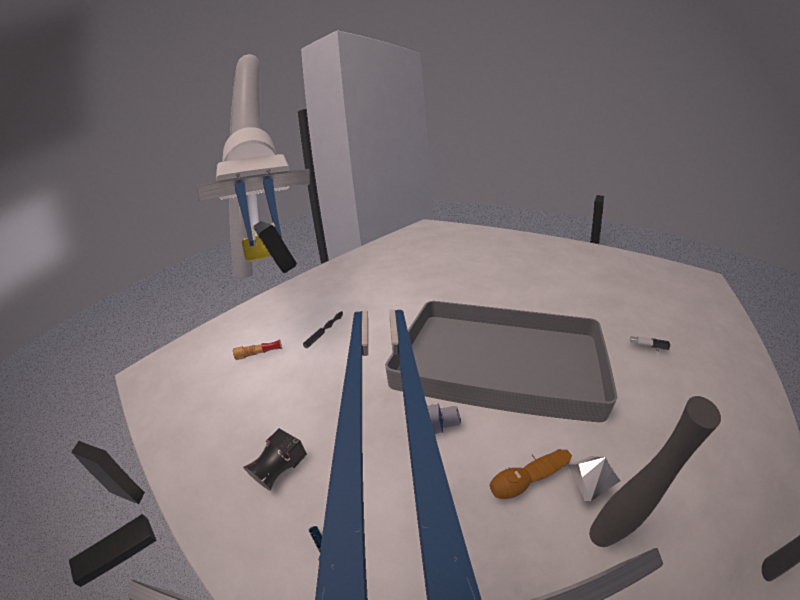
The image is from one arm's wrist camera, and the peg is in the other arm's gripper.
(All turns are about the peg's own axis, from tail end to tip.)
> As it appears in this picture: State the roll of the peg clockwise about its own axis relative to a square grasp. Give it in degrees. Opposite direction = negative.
-24

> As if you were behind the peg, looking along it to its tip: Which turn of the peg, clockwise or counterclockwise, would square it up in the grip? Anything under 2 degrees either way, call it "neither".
counterclockwise

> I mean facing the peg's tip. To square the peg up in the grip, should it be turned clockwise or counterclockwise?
clockwise

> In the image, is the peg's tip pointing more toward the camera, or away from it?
toward
